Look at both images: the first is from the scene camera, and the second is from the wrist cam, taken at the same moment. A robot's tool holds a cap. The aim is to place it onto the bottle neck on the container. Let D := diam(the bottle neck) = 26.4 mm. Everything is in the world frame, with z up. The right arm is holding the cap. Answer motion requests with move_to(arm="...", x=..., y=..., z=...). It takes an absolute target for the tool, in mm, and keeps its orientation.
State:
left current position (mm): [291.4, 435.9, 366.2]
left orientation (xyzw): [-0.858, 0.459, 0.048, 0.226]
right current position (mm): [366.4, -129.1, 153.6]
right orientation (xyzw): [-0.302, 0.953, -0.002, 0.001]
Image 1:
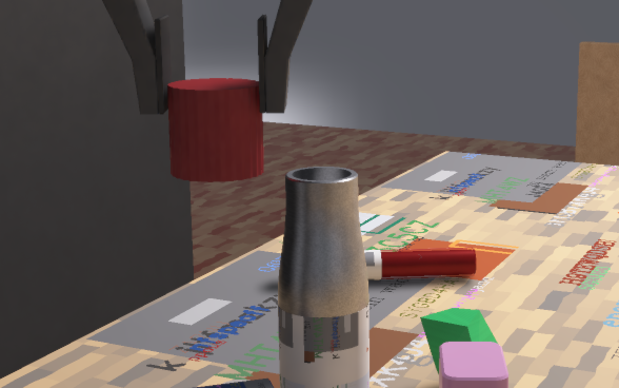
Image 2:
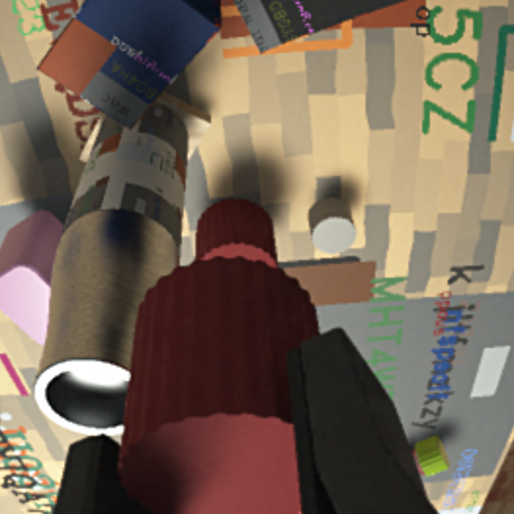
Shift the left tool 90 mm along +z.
move_to(arm="left", x=291.4, y=435.9, z=456.2)
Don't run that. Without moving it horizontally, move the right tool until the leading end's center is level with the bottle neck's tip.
move_to(arm="right", x=366.4, y=-129.1, z=151.8)
